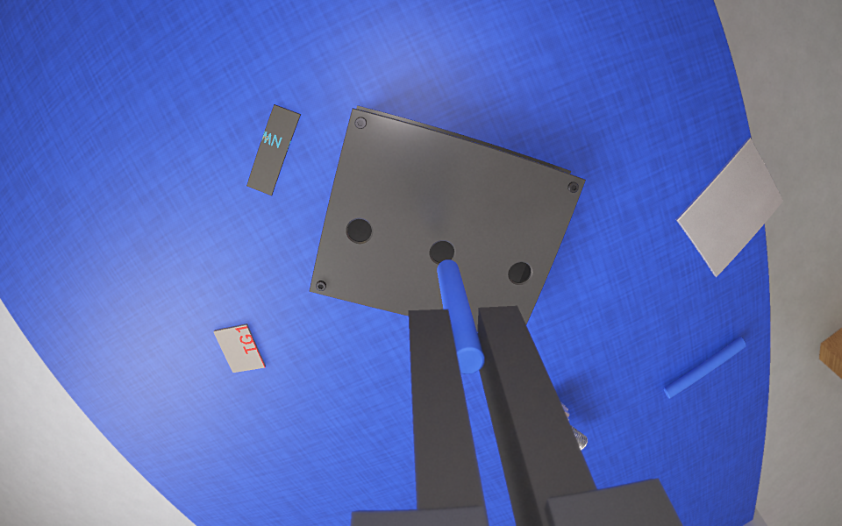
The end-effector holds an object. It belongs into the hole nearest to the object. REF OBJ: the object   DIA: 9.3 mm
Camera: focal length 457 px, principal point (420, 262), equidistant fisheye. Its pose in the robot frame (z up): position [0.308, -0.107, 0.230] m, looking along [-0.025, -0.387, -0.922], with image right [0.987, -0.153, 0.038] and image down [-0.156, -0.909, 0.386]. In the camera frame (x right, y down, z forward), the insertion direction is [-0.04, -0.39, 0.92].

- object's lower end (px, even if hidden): (447, 269)

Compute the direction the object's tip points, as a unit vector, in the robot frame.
[0.00, -0.04, -1.00]

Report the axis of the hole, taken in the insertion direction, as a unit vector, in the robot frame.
[0.00, 0.00, -1.00]
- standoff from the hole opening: 27.5 mm
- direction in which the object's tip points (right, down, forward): [-0.03, -0.35, 0.93]
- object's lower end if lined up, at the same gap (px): (448, 276)
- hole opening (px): (442, 252)
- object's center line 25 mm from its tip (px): (453, 293)

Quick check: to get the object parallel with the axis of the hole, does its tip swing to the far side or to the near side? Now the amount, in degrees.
2° to the near side
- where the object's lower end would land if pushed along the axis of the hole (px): (442, 246)

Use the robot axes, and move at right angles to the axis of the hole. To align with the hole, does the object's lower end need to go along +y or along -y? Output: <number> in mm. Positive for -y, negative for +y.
3.2

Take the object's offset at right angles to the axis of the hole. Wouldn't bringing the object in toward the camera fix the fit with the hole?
No

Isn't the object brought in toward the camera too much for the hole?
Yes
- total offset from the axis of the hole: 3.2 mm
